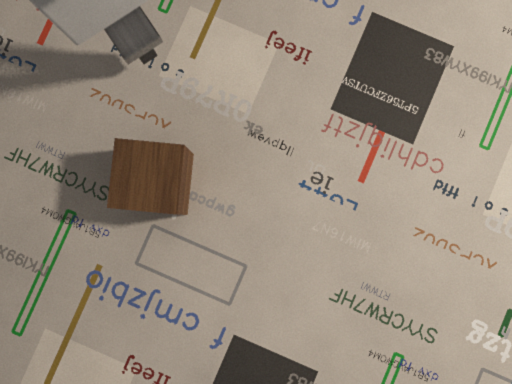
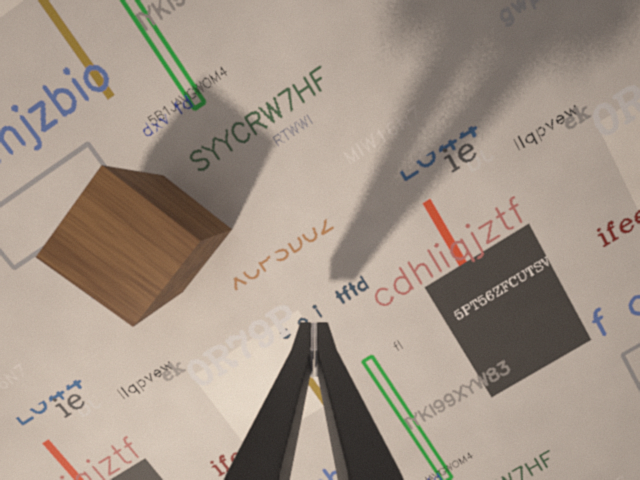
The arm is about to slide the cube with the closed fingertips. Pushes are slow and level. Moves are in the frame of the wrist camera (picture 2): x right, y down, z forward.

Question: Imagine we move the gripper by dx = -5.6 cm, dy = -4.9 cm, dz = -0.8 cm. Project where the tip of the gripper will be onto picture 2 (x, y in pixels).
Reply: (168, 213)

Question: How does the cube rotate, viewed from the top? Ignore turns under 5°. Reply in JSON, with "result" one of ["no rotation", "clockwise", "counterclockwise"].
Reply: {"result": "counterclockwise"}

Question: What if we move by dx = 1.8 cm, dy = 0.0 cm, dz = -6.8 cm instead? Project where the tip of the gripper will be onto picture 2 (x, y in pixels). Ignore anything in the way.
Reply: (404, 454)

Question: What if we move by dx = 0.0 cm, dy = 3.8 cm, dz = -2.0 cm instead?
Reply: (312, 463)
